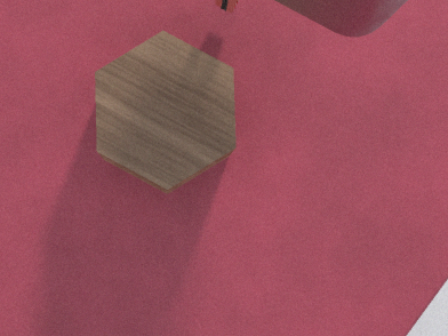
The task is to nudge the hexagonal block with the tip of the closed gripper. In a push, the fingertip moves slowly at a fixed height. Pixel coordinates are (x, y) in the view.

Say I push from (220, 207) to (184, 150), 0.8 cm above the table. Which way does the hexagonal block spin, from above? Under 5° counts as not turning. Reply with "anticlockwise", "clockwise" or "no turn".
no turn
